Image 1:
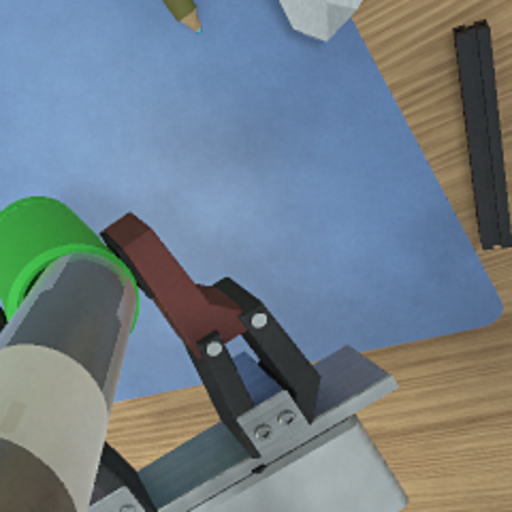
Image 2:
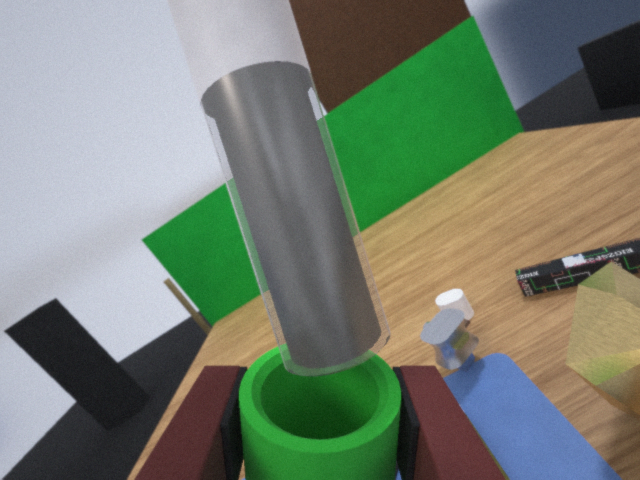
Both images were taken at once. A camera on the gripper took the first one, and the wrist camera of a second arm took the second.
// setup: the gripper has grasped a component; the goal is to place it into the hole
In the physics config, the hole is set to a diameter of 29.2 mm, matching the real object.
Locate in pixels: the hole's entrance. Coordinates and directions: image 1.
(73, 307)

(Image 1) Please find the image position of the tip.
(85, 298)

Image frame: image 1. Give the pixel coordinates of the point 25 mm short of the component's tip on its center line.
(70, 331)

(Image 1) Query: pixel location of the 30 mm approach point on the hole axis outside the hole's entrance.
(98, 350)

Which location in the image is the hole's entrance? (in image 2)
(320, 381)

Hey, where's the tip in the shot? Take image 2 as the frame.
(337, 349)

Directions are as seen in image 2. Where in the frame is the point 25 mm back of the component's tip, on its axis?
(308, 254)

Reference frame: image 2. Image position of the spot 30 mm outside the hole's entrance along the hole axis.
(320, 266)

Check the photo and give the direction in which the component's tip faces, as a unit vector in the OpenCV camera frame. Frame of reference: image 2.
[0.30, 0.95, 0.03]

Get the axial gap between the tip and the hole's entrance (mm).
7

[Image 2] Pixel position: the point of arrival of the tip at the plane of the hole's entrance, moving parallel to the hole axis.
(337, 372)

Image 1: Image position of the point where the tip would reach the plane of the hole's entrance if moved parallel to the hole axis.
(79, 290)

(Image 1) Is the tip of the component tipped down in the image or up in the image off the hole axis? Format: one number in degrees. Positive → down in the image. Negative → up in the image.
-1

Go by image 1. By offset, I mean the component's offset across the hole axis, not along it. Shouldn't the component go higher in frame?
No

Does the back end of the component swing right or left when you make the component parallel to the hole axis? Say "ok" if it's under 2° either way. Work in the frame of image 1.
right

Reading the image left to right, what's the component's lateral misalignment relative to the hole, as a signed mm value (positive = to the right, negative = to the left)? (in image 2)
+4 mm
